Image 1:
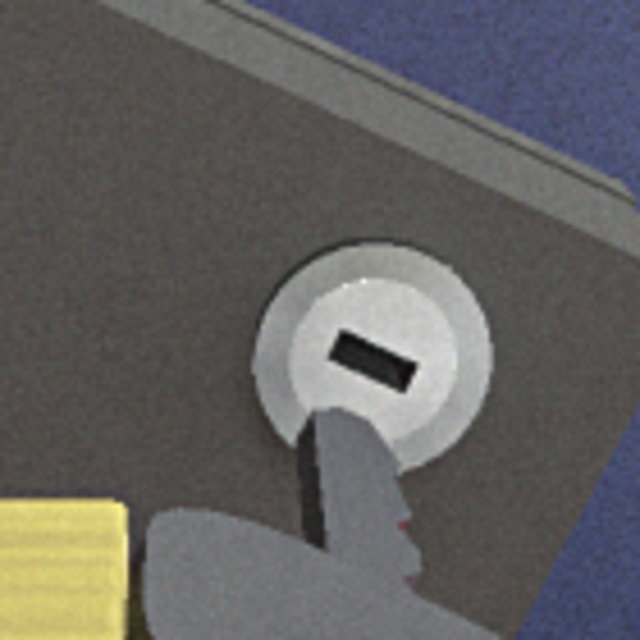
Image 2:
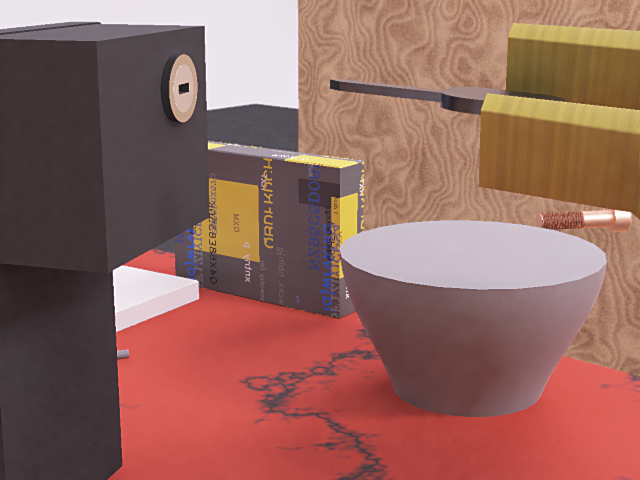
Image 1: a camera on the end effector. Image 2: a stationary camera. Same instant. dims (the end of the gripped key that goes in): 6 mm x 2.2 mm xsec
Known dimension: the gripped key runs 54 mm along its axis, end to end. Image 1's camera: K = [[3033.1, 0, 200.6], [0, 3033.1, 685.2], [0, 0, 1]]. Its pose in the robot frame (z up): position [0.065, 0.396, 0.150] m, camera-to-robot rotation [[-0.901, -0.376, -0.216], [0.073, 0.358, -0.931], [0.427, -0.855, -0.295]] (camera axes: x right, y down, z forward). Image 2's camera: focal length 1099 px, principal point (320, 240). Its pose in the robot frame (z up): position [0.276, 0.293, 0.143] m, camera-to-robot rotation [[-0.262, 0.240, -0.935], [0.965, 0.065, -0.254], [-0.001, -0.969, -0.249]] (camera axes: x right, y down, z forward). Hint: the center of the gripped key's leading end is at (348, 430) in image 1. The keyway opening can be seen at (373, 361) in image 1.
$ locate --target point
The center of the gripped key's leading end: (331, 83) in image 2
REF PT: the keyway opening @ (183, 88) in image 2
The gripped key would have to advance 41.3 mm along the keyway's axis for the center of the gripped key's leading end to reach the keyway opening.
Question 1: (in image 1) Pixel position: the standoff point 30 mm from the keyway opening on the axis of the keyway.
(414, 477)

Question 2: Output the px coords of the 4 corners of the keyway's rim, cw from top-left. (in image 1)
(341, 327), (420, 364), (404, 395), (325, 358)

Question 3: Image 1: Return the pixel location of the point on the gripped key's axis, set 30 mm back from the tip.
(375, 627)

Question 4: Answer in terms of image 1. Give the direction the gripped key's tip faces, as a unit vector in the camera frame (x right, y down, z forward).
[0.00, -0.40, 0.92]

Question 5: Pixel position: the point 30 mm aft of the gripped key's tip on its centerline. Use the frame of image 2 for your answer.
(456, 97)

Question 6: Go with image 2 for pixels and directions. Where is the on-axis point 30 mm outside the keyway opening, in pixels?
(295, 92)

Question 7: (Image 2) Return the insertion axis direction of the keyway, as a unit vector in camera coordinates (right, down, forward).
[-0.95, -0.08, 0.29]

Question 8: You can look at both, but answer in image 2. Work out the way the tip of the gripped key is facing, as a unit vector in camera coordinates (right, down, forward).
[-0.95, -0.15, 0.28]

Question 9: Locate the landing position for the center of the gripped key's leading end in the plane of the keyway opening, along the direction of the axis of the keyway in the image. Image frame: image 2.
(170, 78)

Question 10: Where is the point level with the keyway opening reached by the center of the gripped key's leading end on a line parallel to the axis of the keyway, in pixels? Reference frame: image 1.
(302, 277)

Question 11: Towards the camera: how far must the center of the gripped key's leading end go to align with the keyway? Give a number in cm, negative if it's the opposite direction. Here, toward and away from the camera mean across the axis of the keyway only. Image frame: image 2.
-0.8

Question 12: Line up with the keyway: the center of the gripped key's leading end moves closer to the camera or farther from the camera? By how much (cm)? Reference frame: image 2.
Farther, 0.8 cm

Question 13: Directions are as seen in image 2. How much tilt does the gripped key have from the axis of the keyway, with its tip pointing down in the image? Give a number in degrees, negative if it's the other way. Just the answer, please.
-4

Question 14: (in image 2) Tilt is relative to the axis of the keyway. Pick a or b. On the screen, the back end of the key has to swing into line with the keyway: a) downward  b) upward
b

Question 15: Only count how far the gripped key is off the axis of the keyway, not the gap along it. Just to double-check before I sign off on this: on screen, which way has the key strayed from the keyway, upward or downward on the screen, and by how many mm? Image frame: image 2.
Upward, 2 mm

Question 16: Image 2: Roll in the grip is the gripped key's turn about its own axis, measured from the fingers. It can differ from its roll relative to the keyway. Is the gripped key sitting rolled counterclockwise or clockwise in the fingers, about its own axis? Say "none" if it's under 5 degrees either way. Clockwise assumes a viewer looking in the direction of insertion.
Clockwise

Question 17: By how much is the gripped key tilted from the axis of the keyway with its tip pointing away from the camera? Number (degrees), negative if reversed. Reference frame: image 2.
0

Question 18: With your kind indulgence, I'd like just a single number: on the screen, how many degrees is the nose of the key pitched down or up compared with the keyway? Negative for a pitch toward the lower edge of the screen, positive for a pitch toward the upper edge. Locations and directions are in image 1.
+4°
